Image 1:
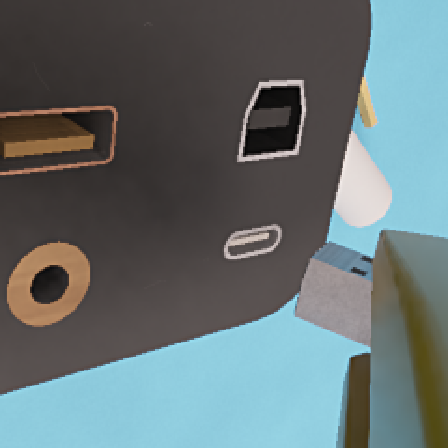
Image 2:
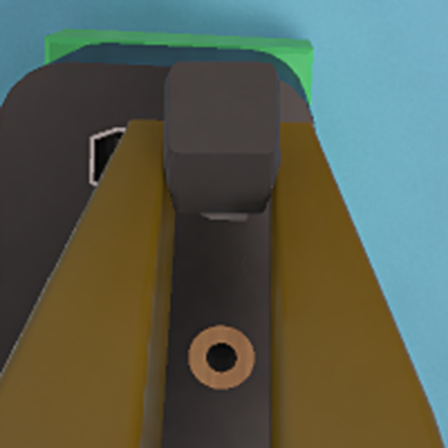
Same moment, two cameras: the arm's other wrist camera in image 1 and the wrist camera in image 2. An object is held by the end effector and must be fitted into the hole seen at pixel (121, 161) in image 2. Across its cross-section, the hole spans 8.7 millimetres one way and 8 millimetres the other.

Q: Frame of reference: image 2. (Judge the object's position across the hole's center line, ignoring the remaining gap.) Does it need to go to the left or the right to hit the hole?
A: left
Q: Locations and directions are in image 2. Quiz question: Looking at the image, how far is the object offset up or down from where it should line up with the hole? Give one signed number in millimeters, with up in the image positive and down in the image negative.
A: -2 mm
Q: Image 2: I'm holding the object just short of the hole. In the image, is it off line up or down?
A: down
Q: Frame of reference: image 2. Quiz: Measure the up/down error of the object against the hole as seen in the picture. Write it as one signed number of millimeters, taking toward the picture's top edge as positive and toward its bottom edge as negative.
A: -2 mm
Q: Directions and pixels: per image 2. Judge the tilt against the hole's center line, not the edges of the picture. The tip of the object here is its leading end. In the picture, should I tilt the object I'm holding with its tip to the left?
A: No
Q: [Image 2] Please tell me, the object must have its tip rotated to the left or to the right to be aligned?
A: To the right.
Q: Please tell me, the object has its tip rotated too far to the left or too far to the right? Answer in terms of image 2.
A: Too far to the left.
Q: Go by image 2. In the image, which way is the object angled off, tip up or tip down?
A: Tip down
